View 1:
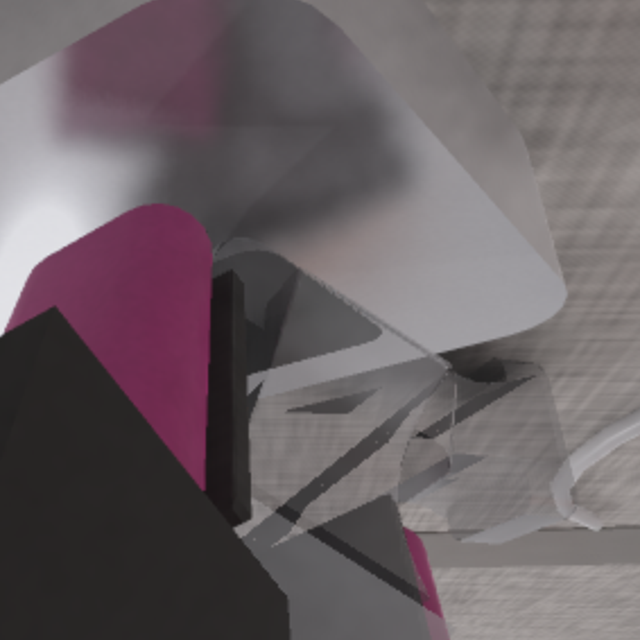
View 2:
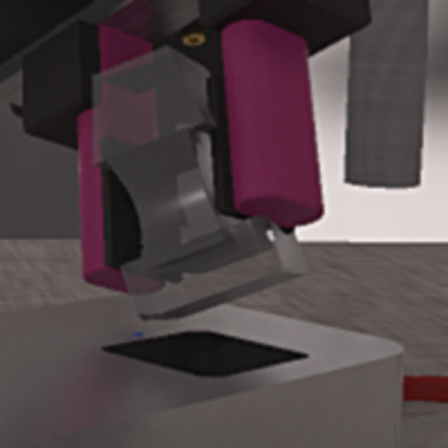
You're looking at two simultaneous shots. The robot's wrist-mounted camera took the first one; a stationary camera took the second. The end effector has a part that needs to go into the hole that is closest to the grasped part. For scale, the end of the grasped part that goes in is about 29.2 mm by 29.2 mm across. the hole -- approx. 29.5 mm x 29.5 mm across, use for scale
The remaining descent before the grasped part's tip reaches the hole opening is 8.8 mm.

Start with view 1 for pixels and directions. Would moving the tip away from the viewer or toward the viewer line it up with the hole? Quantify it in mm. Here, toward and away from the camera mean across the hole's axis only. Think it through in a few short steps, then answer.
View 1: tip at (283,367), hole at (234,325)
View 2: tip at (226,296), hole at (205,352)
Let g be the gap along the axis, d the offset away from view 1's camera, and s the offset to the right in view 1
s ≈ 5.7 mm
In view 1 it looks 4.6 mm out along the axis: 0.91 g + 0.41 d - 0.01 s = 4.6
In view 2 it looks 10.6 mm out along the axis: 0.97 g - 0.22 d + 0.06 s = 10.6
Solving: g = 8.7 mm, d = -8.1 mm
=> 8.1 mm away
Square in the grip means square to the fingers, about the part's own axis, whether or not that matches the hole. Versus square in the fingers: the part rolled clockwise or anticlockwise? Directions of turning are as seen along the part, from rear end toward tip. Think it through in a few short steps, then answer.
Across its tip, its midline runs from (179,301) to (385,433)
Square in the fingers, that would run from (218,276) to (342,451)
So it's rolled about 28° anticlockwise
=> anticlockwise
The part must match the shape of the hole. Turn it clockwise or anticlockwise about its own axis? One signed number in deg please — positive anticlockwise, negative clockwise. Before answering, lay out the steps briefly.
Across its tip, its midline runs from (179,301) to (385,433)
Matched to the hole, that would run from (218,276) to (342,451)
So it's rolled about 28° anticlockwise
=> -28
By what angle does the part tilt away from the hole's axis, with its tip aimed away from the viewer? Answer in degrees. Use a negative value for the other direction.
21
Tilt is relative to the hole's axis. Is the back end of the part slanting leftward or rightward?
It slants leftward.
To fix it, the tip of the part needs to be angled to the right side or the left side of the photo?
It needs to be angled to the left side.
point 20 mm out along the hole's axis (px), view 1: (234,493)
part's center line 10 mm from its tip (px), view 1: (259,440)
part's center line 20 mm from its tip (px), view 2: (193,198)
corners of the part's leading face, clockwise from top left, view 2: (138,321), (278,271), (308,274), (180,319)
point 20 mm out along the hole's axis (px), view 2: (209,245)
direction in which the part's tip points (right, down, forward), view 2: [0.31, 0.93, -0.19]
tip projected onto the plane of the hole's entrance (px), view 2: (224,342)
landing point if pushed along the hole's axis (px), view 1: (280,296)
